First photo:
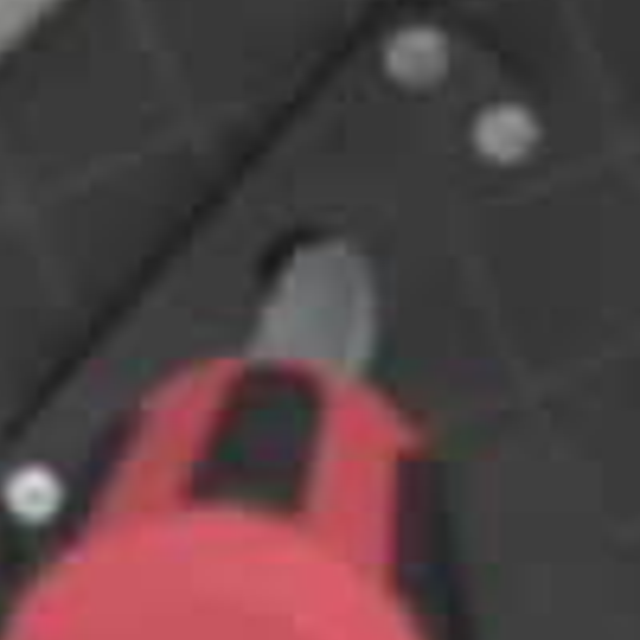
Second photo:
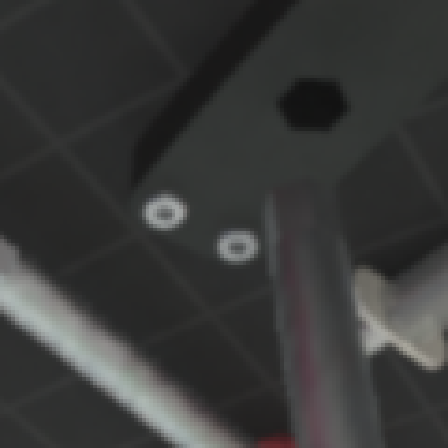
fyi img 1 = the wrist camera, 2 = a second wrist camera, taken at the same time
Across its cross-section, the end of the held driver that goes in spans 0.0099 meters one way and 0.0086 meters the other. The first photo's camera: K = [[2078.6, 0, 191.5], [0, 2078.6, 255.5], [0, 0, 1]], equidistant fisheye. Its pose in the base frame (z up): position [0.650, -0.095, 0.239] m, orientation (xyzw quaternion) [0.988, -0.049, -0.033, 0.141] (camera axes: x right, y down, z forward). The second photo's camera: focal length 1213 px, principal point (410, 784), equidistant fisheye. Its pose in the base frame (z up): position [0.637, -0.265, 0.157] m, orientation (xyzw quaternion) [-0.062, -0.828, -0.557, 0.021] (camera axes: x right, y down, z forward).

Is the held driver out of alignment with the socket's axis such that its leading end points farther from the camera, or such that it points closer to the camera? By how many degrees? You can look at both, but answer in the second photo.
7° closer
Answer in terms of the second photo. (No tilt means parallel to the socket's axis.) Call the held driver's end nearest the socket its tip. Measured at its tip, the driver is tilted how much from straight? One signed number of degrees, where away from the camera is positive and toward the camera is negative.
-7°
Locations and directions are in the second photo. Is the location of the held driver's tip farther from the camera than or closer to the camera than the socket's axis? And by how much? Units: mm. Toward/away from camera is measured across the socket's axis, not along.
3.5 mm farther
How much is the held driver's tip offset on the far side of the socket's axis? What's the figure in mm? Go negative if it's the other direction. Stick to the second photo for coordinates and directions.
+3.5
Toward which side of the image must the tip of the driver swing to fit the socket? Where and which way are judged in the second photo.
Right
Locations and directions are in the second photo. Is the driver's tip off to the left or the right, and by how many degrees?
The left, 3°
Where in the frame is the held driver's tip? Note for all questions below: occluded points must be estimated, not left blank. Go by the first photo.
(328, 283)
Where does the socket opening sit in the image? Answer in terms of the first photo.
(301, 269)
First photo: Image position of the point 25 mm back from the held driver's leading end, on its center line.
(316, 331)
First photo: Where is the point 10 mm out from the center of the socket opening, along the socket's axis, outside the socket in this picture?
(301, 295)
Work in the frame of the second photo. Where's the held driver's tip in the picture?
(298, 199)
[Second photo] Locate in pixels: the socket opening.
(313, 105)
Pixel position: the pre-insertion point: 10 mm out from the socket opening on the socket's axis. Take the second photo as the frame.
(317, 146)
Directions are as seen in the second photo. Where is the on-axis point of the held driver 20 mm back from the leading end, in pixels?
(317, 313)
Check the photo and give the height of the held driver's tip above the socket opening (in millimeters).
16.8
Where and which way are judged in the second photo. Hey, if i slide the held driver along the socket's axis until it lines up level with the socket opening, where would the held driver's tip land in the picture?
(293, 126)
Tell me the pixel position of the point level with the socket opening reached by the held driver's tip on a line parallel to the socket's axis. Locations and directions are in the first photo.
(327, 239)
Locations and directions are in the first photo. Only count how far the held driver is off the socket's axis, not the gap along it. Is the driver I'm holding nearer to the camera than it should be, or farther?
It's nearer than it should be.
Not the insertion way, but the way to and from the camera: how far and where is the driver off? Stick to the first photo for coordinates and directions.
3.5 mm too close to the camera
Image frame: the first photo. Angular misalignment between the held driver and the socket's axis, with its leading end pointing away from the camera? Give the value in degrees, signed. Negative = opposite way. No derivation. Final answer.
+7
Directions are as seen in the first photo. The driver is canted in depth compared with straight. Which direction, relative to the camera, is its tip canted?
Away from the camera
